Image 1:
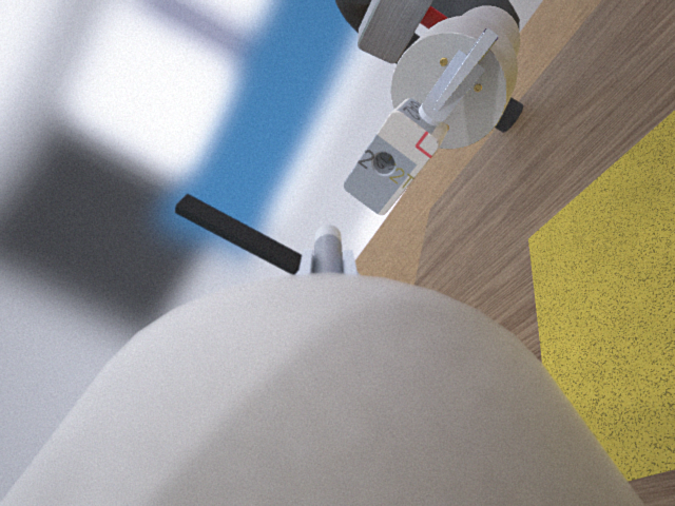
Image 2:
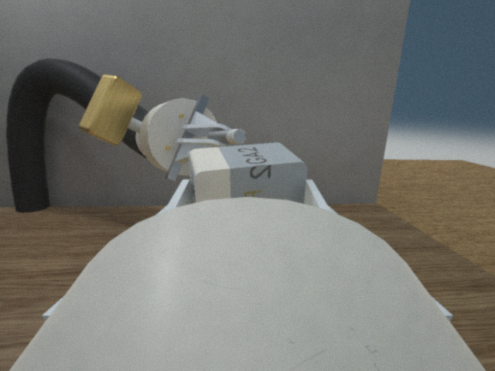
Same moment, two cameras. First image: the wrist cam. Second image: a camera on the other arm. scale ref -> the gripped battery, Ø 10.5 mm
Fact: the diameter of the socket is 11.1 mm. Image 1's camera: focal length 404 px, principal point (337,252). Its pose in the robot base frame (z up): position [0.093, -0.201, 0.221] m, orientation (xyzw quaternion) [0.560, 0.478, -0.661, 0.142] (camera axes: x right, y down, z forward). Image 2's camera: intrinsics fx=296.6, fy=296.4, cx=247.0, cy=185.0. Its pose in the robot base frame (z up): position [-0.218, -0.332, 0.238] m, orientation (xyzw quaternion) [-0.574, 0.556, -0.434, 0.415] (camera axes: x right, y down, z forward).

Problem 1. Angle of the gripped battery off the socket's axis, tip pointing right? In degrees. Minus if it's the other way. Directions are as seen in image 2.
17

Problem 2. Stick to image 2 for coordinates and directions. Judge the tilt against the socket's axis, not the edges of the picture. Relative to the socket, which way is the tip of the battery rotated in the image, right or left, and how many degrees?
Right, 17 degrees

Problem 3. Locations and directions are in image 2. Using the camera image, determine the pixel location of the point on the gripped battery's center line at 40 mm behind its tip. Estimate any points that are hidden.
(215,137)

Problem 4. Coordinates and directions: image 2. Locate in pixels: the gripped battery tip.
(239,136)

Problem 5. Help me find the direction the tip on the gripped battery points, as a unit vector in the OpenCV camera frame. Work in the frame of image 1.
[-0.02, -0.41, 0.91]

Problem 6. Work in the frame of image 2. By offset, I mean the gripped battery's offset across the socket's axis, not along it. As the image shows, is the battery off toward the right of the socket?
Yes

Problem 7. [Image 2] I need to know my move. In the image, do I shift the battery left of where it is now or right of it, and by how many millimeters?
Left of it, 14.5 mm

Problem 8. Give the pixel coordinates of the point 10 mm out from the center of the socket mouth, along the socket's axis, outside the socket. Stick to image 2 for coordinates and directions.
(233,159)

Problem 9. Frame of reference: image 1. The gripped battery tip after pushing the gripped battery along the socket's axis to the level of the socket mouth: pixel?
(368,185)

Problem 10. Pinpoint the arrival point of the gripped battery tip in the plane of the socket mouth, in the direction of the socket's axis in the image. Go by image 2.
(263,164)

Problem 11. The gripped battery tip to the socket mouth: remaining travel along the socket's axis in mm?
56.1 mm

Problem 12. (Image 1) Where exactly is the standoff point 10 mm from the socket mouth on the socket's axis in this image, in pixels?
(378,170)

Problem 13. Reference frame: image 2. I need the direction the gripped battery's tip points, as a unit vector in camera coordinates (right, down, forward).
[0.52, 0.13, -0.84]

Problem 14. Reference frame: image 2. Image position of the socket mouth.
(237,165)

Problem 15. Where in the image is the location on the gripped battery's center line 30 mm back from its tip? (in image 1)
(328,270)

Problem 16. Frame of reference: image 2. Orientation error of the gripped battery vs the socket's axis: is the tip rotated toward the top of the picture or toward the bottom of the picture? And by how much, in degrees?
Up, 14°

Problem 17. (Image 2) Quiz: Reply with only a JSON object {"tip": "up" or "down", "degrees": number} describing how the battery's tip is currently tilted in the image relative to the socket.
{"tip": "up", "degrees": 14}

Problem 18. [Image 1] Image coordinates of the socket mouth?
(383,163)

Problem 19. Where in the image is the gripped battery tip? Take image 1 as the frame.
(328,236)
